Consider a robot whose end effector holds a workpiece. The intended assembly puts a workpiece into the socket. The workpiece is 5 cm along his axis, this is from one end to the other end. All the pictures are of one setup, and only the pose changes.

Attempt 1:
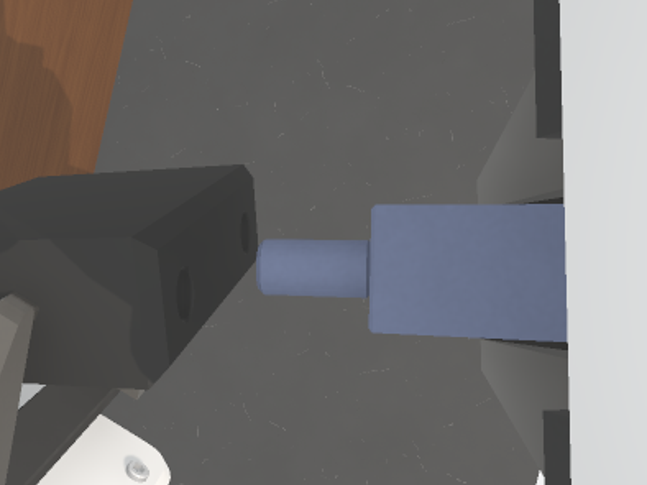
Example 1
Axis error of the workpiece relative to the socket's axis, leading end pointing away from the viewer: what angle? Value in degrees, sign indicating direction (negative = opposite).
-2.5

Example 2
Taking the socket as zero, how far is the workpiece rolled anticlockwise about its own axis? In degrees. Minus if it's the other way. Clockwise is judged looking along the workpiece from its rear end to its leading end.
-16.2

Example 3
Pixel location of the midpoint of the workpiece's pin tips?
[282, 268]

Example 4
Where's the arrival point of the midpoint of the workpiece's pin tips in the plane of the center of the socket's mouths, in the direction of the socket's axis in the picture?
[208, 268]

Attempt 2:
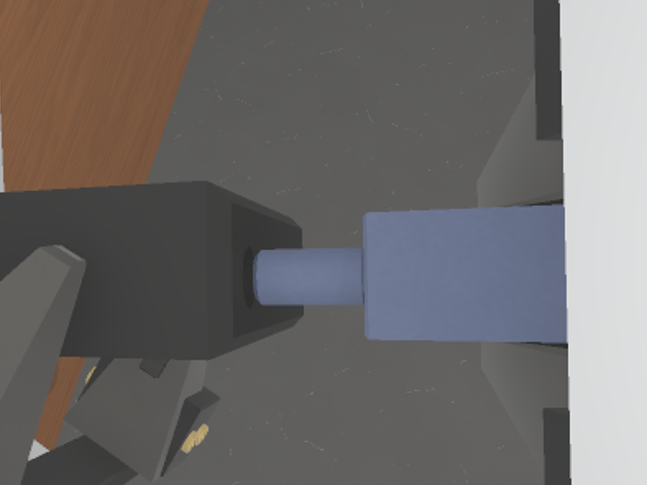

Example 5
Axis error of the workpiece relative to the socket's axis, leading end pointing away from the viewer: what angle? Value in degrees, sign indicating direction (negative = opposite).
0.0

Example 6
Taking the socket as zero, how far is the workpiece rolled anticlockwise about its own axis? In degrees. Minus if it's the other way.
0.0

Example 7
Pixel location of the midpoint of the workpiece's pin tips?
[282, 277]

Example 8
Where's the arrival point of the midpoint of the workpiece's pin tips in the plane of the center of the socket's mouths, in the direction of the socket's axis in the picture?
[275, 277]

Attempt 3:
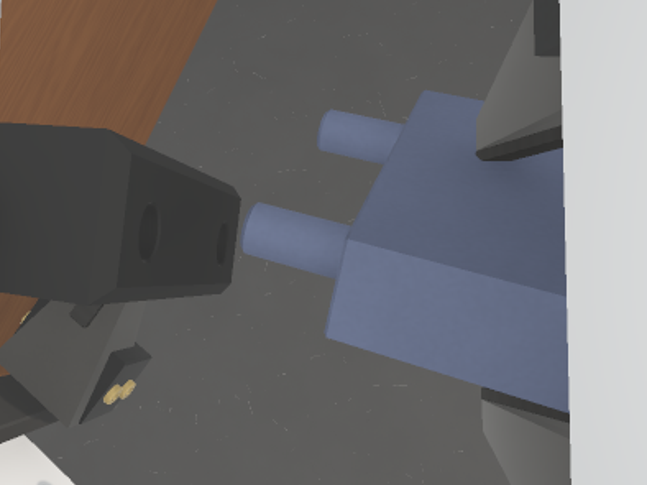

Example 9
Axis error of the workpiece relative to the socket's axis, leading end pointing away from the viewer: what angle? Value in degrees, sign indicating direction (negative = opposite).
1.0

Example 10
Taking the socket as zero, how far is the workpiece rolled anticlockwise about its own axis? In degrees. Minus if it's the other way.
30.5

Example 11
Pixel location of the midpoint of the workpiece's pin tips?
[289, 171]

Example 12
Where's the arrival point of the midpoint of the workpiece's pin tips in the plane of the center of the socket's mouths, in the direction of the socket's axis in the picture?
[208, 165]

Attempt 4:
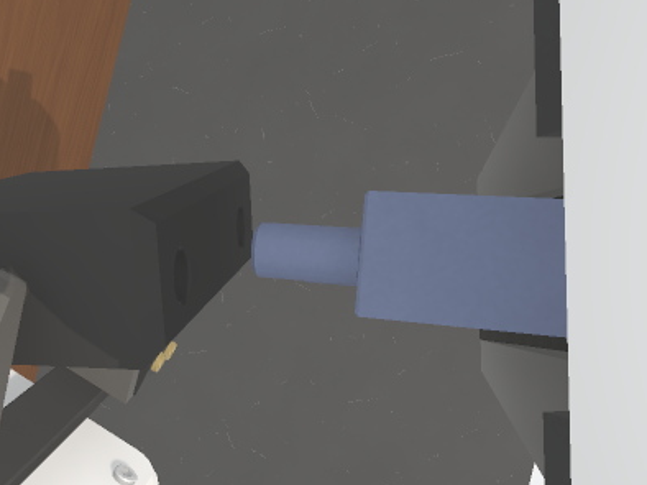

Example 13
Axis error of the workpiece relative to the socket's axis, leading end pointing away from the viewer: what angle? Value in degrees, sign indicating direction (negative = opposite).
1.3

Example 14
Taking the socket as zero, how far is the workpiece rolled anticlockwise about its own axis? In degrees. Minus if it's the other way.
-14.9

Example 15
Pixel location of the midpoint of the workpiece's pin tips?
[283, 256]

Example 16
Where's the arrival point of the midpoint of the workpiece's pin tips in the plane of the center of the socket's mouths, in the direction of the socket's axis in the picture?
[212, 257]

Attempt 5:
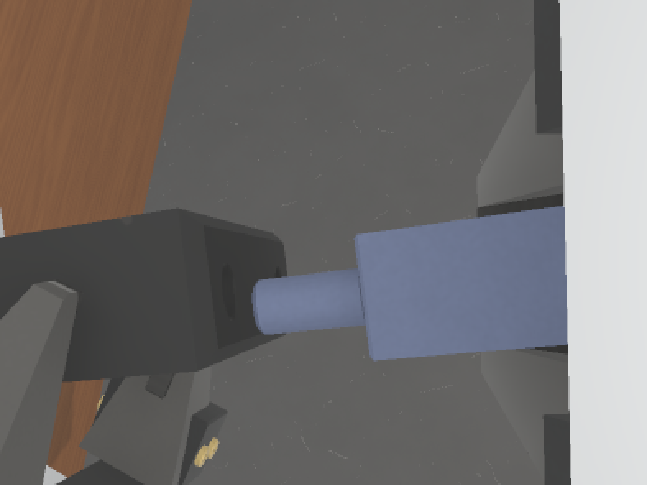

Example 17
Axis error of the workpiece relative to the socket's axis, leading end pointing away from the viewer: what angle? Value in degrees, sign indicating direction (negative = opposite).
0.0

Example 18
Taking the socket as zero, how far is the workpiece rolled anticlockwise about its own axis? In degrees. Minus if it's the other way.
0.0

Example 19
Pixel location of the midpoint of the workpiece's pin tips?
[284, 302]

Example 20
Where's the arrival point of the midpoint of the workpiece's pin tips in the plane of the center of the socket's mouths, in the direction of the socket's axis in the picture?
[251, 306]

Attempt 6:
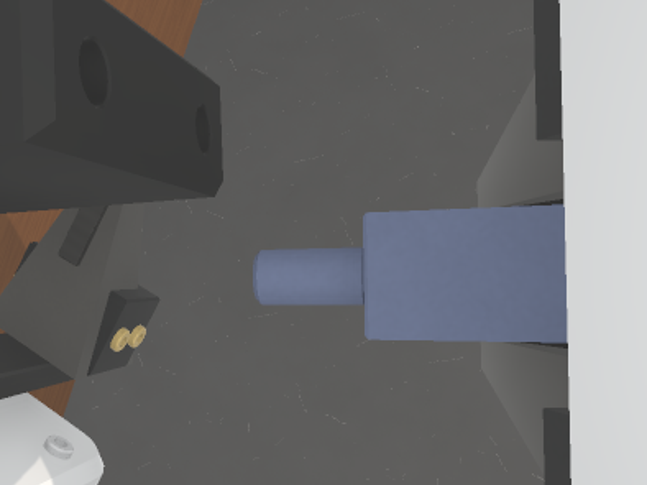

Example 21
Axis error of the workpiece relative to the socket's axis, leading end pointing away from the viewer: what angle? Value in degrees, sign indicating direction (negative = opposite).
-3.1

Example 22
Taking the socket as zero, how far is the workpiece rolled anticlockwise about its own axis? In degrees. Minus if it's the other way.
-0.2

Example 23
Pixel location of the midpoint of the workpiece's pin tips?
[282, 277]

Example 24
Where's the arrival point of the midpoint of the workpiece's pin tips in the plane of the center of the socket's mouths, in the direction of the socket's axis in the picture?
[209, 279]

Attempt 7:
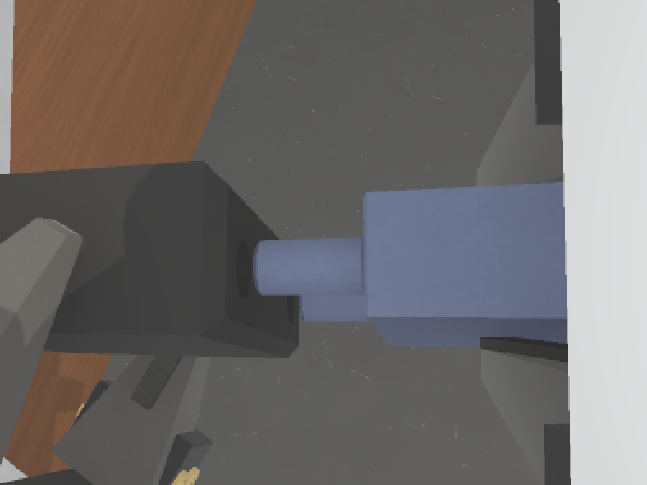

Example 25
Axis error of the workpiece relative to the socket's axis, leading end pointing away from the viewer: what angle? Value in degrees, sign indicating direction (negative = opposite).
0.0

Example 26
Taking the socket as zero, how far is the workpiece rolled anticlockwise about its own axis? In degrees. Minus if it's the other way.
0.0

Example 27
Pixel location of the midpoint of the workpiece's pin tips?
[282, 286]

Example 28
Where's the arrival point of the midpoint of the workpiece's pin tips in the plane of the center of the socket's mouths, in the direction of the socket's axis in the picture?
[270, 287]

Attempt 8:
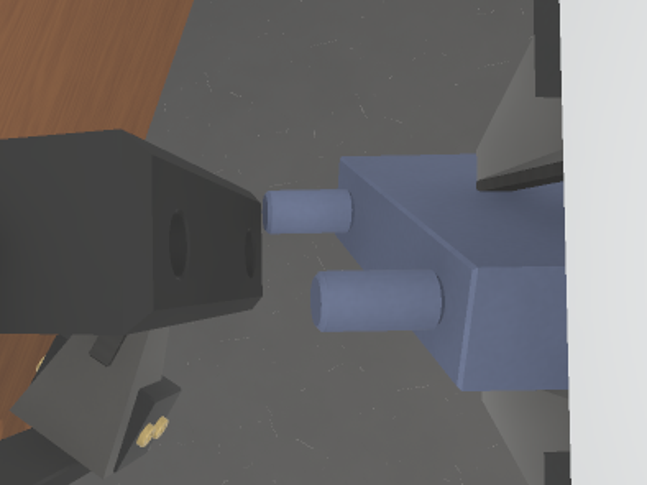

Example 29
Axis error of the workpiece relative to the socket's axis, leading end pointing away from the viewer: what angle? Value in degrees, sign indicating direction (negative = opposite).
-19.8

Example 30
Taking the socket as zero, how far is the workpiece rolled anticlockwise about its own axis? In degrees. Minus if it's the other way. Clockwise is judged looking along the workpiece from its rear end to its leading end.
20.7

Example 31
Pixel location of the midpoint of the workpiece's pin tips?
[286, 249]

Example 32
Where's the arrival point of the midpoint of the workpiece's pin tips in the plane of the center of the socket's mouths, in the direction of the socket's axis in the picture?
[228, 250]
